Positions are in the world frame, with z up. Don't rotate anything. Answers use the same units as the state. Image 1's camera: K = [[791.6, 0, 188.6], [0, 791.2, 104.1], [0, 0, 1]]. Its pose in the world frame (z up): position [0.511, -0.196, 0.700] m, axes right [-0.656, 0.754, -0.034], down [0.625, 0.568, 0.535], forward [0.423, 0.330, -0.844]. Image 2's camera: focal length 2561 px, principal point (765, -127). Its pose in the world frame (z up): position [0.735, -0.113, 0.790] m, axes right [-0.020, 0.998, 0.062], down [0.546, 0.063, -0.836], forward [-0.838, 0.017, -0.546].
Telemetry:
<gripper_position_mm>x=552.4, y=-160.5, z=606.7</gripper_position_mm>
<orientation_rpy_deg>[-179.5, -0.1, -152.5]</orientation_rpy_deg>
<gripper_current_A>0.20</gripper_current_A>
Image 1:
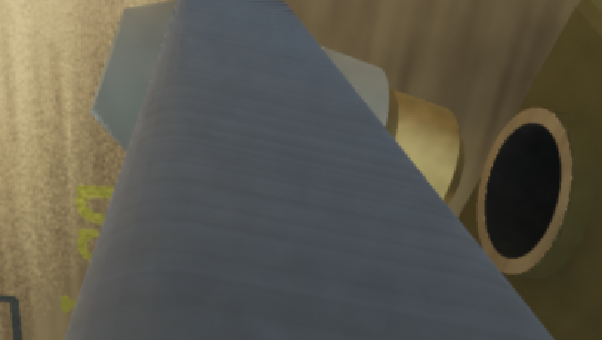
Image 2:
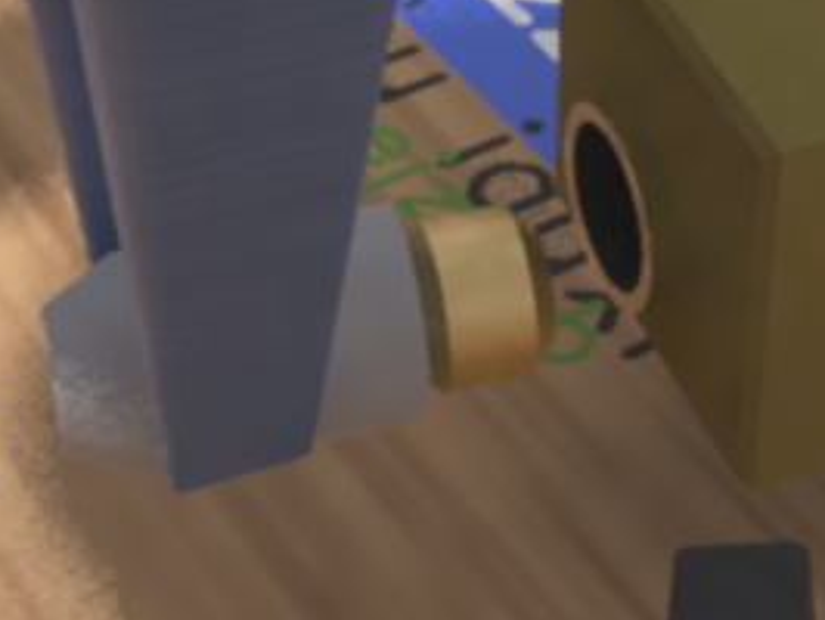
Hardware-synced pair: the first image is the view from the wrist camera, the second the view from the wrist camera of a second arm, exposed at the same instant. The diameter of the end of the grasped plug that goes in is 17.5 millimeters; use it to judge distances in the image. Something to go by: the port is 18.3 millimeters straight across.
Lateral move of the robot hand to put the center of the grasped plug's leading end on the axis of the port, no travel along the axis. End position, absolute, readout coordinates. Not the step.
x=549.4, y=-162.0, z=611.7
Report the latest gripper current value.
0.20 A
